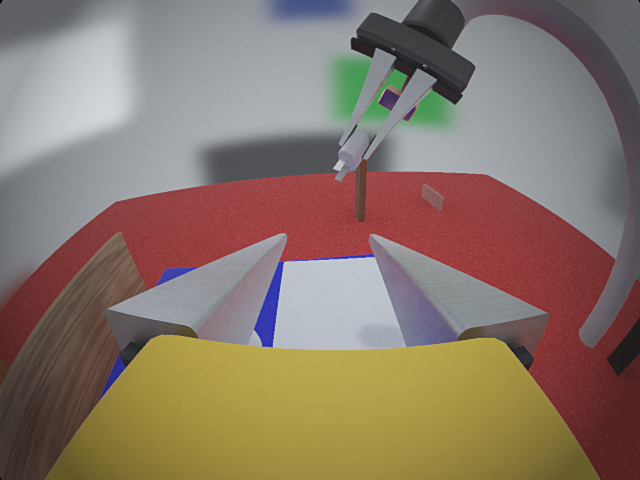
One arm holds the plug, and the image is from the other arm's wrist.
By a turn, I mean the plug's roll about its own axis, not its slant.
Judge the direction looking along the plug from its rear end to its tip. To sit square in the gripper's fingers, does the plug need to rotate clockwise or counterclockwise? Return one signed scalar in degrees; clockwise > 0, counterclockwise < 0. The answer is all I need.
-19
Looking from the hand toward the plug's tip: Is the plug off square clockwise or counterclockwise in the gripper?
Clockwise
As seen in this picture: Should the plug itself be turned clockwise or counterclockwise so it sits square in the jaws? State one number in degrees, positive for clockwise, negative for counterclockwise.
+19
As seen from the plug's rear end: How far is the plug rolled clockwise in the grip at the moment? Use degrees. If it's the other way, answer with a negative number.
+19
